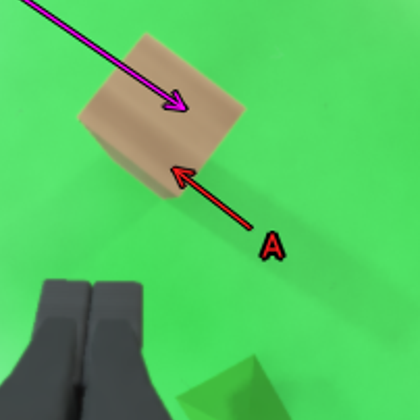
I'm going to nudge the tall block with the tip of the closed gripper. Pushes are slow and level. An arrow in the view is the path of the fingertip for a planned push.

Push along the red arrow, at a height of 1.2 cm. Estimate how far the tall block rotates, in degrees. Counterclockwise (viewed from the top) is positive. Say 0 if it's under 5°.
0
